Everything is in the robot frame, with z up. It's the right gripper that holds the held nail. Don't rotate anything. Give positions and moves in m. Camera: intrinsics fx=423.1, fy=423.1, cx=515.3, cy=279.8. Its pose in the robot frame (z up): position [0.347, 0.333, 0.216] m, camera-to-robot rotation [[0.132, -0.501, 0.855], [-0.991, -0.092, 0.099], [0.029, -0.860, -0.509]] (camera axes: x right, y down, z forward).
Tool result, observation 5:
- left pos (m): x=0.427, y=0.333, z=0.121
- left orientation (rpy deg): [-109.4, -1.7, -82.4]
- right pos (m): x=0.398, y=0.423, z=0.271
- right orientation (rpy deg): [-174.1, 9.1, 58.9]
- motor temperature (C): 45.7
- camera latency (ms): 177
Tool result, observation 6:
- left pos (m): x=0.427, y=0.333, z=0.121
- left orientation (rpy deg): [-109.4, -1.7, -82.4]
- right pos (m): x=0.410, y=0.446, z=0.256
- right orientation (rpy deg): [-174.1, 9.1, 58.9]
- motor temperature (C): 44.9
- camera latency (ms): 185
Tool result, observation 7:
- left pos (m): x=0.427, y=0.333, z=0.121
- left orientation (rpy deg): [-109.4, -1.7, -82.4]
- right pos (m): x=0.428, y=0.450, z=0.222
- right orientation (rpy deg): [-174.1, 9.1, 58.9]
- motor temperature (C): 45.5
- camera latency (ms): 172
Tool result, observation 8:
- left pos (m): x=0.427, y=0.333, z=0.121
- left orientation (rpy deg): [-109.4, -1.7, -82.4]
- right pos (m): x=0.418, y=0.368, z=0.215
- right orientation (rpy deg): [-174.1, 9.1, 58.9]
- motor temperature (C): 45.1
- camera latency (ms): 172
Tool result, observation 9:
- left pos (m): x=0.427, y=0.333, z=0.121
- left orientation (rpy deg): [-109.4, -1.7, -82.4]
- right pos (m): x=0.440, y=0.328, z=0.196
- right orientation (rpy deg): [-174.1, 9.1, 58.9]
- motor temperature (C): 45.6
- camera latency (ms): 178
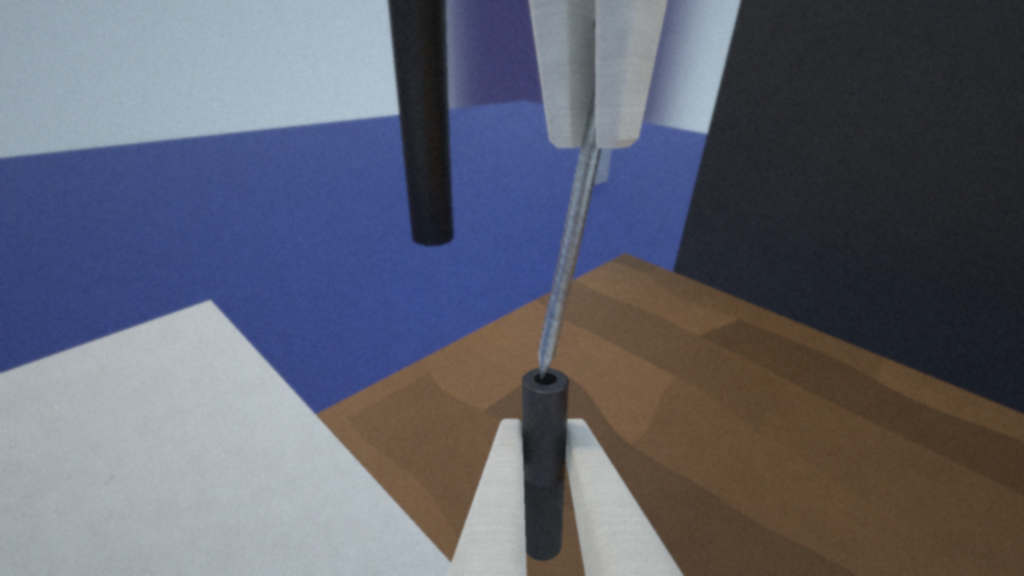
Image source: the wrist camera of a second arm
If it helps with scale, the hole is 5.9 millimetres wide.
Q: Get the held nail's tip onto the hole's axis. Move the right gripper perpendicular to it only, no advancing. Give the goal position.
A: x=0.441, y=0.327, z=0.196
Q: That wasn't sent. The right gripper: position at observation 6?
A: x=0.410, y=0.446, z=0.256
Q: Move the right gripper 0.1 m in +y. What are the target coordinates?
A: x=0.440, y=0.428, z=0.196
